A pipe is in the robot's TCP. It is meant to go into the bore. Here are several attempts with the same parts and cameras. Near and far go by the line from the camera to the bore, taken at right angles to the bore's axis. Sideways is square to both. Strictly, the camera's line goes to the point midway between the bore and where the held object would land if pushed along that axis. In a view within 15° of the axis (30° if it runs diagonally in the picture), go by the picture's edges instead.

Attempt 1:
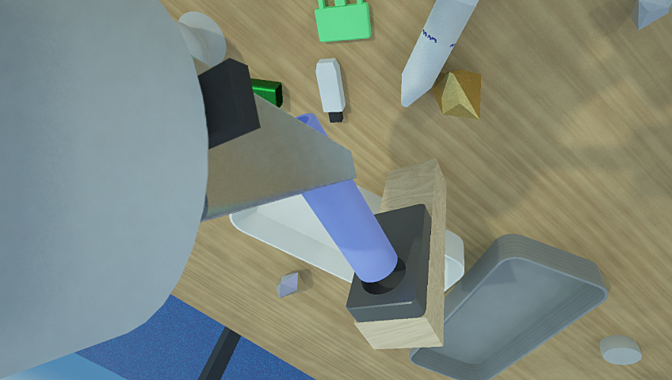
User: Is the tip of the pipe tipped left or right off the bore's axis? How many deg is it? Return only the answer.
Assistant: 0 degrees
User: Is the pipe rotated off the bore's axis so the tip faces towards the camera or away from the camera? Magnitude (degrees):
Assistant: 0 degrees
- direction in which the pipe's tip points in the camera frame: [0.46, 0.75, 0.48]

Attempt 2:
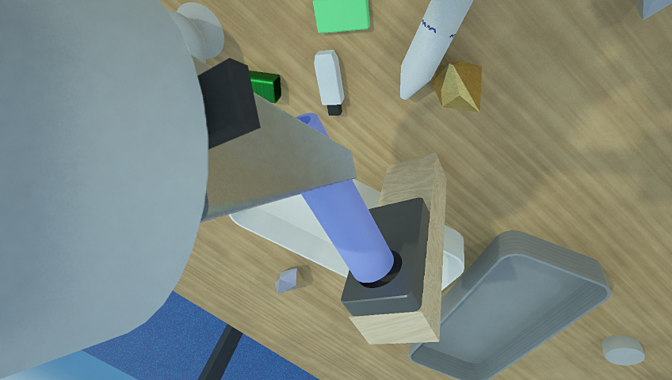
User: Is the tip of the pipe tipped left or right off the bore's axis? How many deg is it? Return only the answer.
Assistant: 2 degrees left
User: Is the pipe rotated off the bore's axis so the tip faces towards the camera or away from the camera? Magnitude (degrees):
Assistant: 1 degree away
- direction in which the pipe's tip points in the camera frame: [0.43, 0.75, 0.49]

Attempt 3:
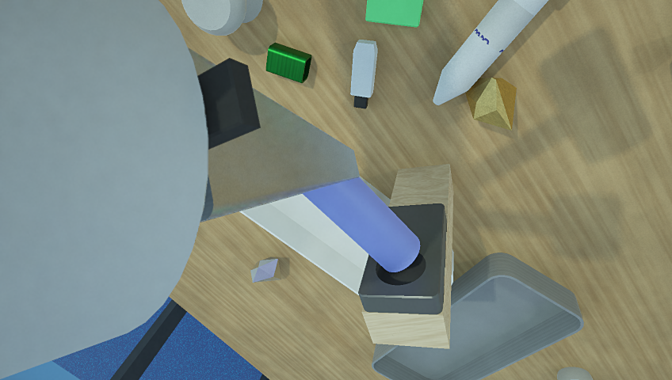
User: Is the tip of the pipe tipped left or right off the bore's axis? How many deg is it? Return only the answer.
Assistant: 25 degrees right
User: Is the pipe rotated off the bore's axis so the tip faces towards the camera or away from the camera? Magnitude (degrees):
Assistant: 1 degree away
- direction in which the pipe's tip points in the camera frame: [0.65, 0.63, 0.42]

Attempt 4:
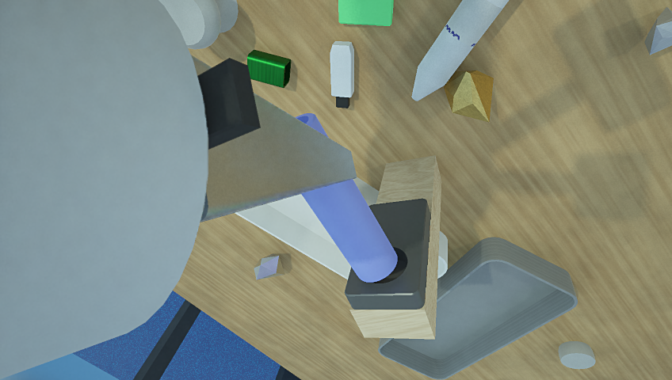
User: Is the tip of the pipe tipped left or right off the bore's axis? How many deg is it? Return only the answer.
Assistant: 7 degrees right
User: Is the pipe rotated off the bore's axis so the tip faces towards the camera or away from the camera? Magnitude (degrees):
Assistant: 3 degrees towards
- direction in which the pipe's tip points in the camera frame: [0.46, 0.75, 0.48]

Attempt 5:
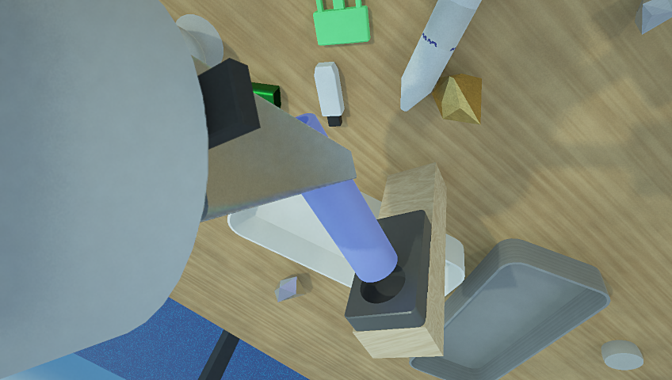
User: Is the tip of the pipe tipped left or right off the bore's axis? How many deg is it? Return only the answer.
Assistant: 0 degrees
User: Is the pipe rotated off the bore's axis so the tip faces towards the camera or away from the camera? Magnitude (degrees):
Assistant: 0 degrees
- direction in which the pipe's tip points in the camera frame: [0.46, 0.75, 0.48]

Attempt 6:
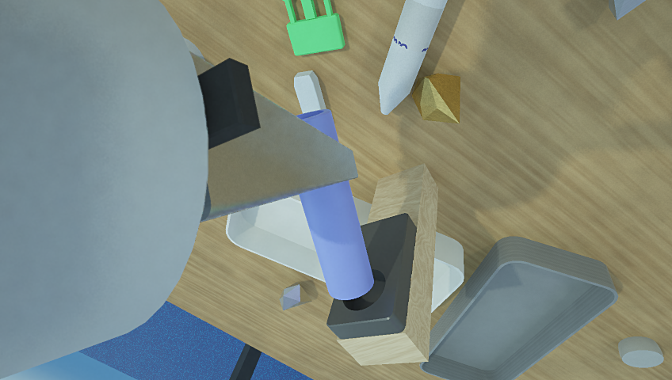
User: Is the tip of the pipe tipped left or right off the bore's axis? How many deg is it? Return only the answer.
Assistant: 21 degrees left
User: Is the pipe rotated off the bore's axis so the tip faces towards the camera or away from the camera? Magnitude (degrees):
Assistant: 3 degrees towards
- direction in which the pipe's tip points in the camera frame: [0.24, 0.91, 0.33]

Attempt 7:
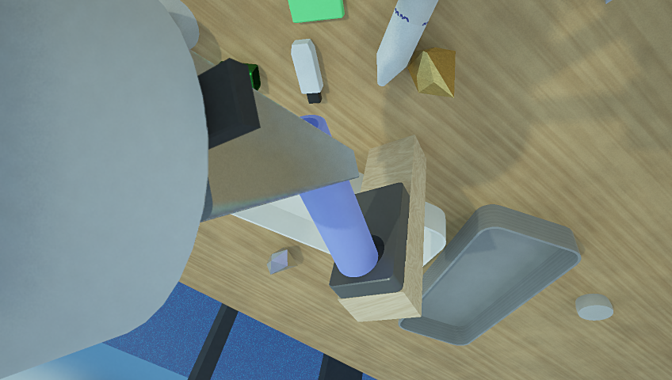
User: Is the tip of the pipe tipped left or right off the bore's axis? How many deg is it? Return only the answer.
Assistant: 9 degrees left
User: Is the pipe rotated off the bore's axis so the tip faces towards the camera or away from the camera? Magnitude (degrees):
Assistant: 7 degrees away
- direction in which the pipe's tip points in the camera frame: [0.31, 0.72, 0.62]

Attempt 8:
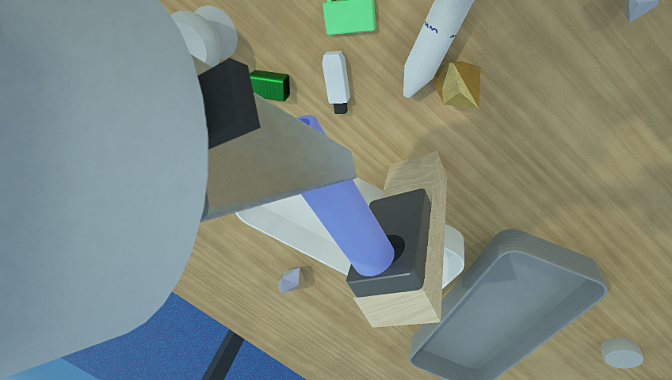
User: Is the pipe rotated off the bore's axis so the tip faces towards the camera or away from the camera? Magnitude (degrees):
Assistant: 8 degrees away
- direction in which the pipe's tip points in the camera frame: [0.45, 0.70, 0.56]
